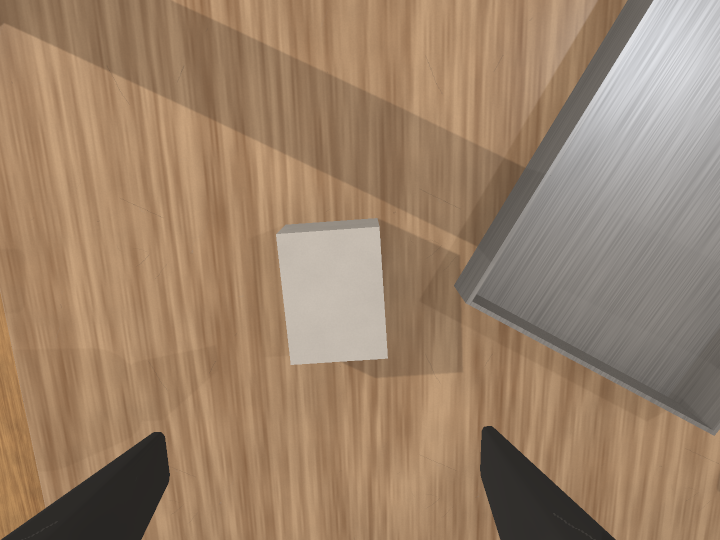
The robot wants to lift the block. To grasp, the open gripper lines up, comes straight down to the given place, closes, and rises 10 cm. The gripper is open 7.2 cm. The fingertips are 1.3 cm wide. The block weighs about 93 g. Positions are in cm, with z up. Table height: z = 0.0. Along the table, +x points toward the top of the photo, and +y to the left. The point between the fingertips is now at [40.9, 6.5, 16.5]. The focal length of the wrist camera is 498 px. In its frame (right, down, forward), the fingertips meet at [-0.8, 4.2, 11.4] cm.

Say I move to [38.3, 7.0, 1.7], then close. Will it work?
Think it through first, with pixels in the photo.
Open fingertips: [267, 333] and [402, 330]
Their height above the table: 1.7 cm
Way in: clear.
The fingers overlap it by 1.4 cm from their tips.
Width at the pads: 4.9 cm
Once gripped, the pads press on it head-on.
Weight: about 93 g
Center of mass: [335, 289], 2.3 cm horizontally from the middle of where it's gripped
The pads can hold that.
Answer: Yes

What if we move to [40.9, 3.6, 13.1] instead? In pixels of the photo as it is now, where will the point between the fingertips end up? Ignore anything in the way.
[429, 385]

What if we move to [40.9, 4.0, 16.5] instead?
[431, 453]

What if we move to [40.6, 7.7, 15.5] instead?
[279, 438]

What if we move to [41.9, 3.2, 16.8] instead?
[471, 421]
